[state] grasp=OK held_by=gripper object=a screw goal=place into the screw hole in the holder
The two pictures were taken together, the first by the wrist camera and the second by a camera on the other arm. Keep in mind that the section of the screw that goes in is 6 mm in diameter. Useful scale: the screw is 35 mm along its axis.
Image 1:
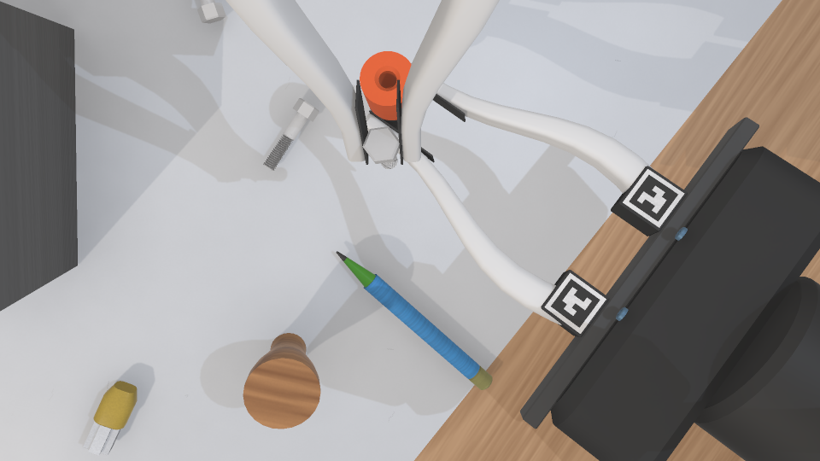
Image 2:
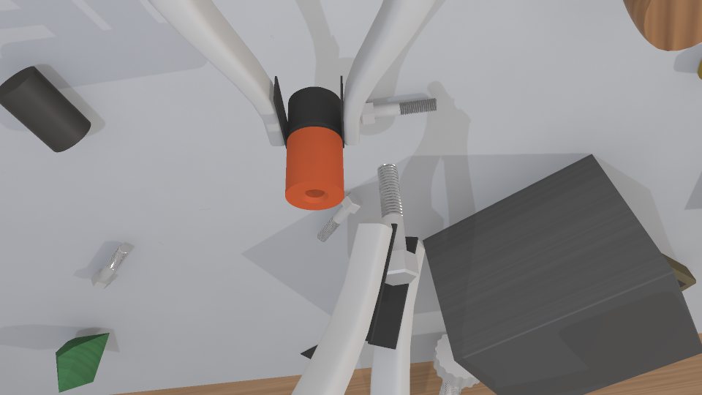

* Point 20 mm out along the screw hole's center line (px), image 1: (382, 58)
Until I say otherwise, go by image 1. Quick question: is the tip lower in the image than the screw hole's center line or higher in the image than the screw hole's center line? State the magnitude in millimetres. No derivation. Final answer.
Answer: Lower, 29.0 mm
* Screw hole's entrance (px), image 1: (387, 78)
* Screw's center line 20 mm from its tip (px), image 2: (393, 228)
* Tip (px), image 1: (389, 160)
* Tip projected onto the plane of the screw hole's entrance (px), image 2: (386, 163)
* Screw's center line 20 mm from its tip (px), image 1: (384, 151)
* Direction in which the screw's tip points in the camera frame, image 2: [-0.05, -0.86, 0.51]
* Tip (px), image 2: (387, 168)
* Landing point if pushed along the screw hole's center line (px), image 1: (389, 161)
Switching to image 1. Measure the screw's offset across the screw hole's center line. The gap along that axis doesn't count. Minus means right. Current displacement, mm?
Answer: -0.8 mm
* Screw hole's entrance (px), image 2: (314, 196)
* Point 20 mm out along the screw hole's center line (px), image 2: (314, 253)
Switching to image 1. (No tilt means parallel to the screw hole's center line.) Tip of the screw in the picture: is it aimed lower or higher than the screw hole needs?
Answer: higher
